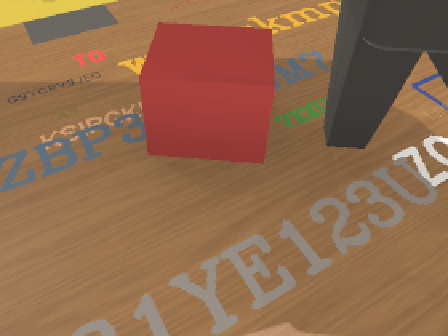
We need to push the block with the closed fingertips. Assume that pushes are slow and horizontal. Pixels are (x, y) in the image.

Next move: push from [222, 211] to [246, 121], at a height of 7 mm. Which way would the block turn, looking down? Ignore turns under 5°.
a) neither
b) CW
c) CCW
c
